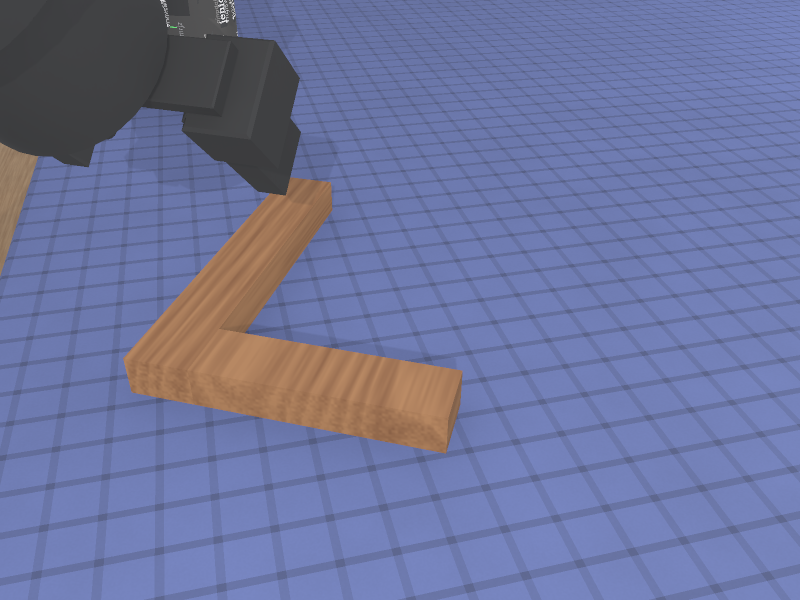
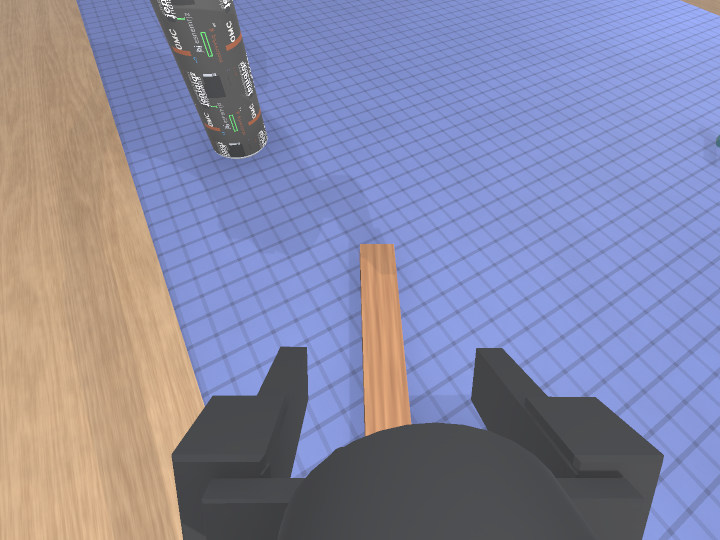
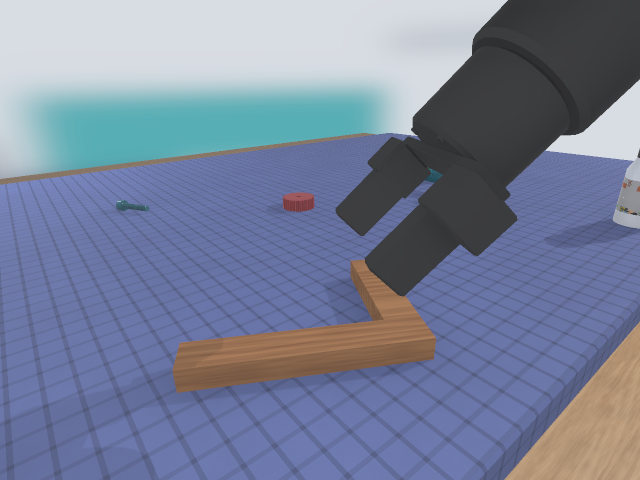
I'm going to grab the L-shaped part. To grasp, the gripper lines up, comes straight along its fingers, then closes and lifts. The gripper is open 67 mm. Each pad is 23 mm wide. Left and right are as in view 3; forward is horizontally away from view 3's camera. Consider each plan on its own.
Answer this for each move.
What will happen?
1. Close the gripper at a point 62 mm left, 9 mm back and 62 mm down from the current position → It's held firmly, and lifts cleanly.
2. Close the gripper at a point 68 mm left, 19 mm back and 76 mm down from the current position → A finger hits the table on the way in.
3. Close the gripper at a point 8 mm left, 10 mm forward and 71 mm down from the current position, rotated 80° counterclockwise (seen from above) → A finger hits the L-shaped part on the way in.
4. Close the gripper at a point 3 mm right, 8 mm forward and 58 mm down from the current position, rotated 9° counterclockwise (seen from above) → It's held firmly, and lifts cleanly.
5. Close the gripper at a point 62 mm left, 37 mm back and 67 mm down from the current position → A finger hits the L-shaped part on the way in.
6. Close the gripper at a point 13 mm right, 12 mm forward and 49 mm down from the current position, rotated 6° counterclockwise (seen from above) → The fingers miss it, and close on air.
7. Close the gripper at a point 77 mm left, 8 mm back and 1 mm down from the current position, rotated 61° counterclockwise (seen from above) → The fingers miss it, and close on air.
